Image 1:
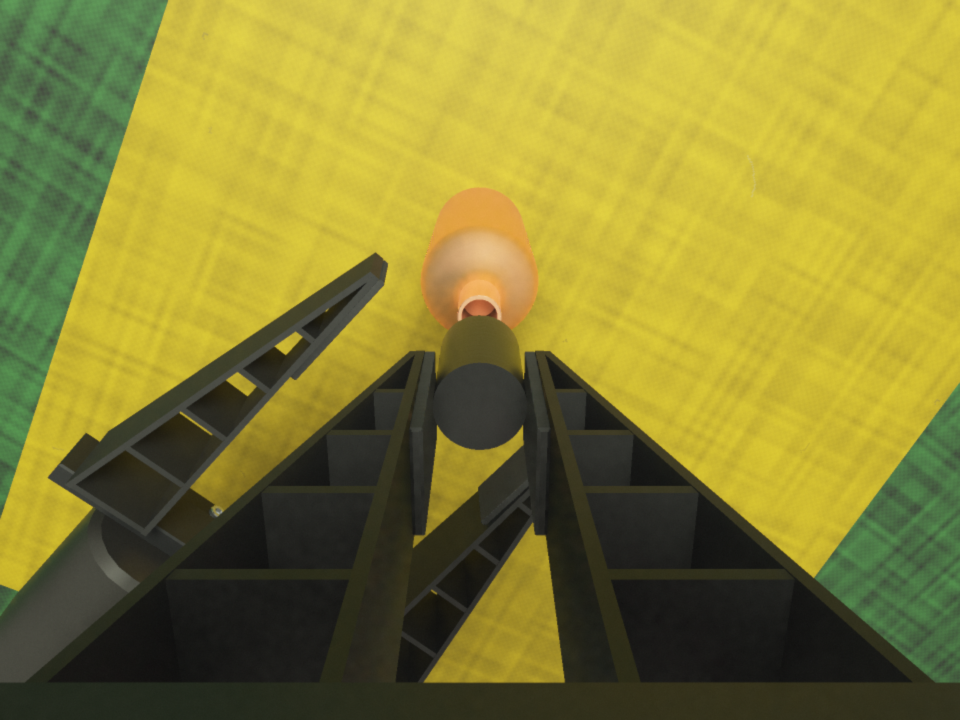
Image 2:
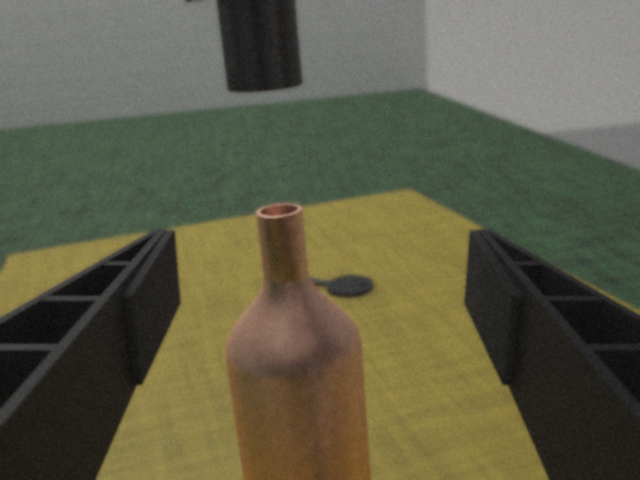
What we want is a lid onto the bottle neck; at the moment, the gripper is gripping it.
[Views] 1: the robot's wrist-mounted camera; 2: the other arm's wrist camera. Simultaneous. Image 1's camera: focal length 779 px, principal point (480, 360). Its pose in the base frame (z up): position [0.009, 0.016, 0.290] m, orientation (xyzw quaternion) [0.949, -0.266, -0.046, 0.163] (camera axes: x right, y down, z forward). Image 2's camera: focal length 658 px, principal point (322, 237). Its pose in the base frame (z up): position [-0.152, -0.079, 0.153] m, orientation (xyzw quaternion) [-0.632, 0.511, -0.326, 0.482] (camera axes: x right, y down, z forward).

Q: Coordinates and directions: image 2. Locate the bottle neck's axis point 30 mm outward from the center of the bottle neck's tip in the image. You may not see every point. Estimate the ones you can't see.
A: (264, 74)
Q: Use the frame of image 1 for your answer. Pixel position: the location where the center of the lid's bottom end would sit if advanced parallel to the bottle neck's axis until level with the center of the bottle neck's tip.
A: (479, 315)
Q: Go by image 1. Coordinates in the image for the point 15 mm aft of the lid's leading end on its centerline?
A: (479, 378)
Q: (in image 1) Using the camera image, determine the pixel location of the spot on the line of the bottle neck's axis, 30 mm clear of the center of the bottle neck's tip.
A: (479, 358)
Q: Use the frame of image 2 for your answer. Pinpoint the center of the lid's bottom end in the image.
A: (265, 87)
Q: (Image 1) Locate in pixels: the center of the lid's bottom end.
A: (479, 352)
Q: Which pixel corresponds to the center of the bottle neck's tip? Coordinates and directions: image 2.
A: (279, 210)
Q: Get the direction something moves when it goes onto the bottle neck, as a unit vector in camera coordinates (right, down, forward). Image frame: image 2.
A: [0.08, 0.94, 0.32]
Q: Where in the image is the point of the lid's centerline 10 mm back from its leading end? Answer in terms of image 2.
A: (260, 38)
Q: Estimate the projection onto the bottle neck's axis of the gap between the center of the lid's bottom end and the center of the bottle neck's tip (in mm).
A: 27.2
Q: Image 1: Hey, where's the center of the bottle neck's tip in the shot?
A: (479, 316)
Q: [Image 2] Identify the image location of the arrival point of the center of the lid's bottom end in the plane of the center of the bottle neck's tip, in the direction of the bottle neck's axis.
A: (278, 209)
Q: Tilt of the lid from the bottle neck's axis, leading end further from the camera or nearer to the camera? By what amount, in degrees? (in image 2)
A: 0 deg
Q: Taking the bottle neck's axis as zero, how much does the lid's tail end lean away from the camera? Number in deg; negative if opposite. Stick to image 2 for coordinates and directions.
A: 0
